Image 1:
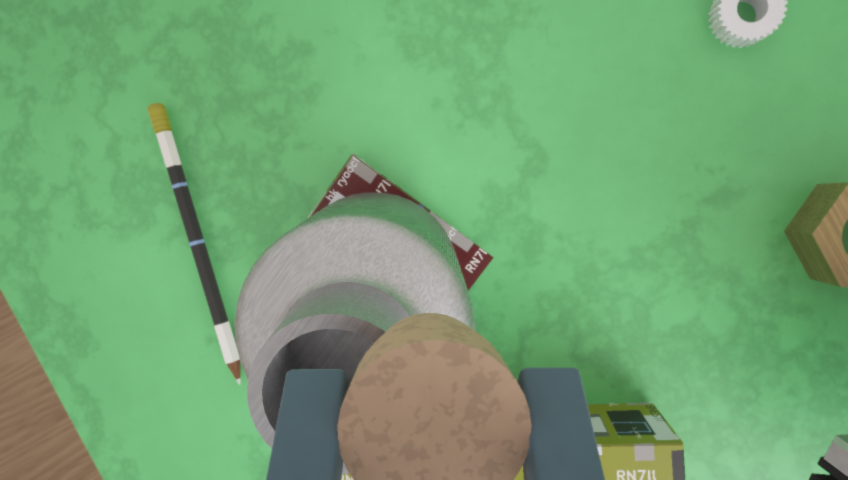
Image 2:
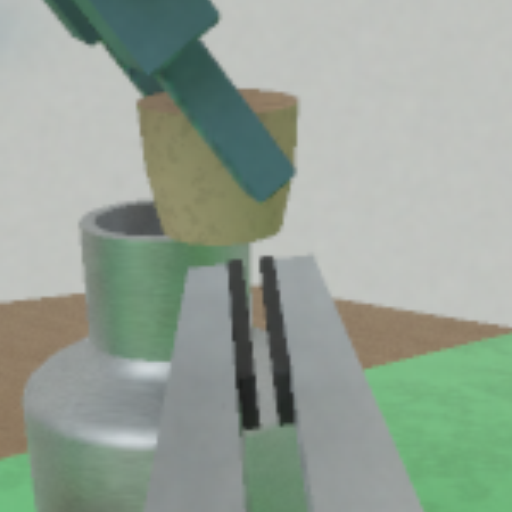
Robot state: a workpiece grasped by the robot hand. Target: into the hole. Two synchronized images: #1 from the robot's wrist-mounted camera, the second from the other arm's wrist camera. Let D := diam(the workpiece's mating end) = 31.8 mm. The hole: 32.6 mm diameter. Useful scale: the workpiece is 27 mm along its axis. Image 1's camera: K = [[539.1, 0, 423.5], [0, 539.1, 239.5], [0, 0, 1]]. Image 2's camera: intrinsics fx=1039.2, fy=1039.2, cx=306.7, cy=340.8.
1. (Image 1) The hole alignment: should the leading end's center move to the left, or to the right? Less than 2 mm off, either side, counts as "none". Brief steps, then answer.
Leading end at (429, 368), hole at (333, 396)
Gap along the axis ≈ 2.2 mm
Pushed straight in, it lands at (429, 364)
Its miss has a component of 89.6 px to the right
Scale that way ≈ 4.38 px/mm
Offset = 89.6 / 4.38 = 20.5 mm
Answer: left
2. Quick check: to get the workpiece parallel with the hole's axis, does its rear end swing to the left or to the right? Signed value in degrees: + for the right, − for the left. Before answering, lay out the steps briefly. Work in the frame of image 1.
Leading end at (429, 368)
20 mm back along its center line: (433, 411)
If it were straight, that would be at (431, 411)
The difference has a component of 1.9 px to the right
At about 5.33 px/mm, that's 1.9 / 5.33 = 0.4 mm
Its rear end leans asin(0.4 / 20) = 1° that way, so its leading end points to the left
Answer: -1
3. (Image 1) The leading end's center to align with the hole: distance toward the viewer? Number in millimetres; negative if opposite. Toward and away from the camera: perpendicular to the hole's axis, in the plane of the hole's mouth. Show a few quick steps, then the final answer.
Image 1: leading end at (429, 368), hole at (333, 396)
Image 2: leading end at (222, 228), hole at (164, 217)
Let g be the gap along the axis, d the offset away from image 1's camera, and s the offset to the right in image 1
s ≈ 20.5 mm
In image 1 it looks -12.0 mm out along the axis: 0.46 g + 0.87 d - 0.15 s = -12.0
In image 2 it looks -2.8 mm out along the axis: 0.97 g - 0.01 d - 0.25 s = -2.8
Solving: g = 2.3 mm, d = -11.5 mm
Answer: -11.5
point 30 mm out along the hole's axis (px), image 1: (305, 475)
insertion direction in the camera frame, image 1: [-0.01, -0.17, 0.98]
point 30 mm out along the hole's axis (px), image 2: (156, 87)
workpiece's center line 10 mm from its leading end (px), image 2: (221, 182)
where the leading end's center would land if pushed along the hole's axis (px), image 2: (223, 237)
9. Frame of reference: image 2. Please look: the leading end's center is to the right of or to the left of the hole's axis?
right
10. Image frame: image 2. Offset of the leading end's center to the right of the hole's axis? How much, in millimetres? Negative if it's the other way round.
+12.9
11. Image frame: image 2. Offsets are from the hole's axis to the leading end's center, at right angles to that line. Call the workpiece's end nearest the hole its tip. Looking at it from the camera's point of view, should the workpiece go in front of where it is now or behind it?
behind
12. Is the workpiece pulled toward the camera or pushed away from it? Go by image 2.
pulled
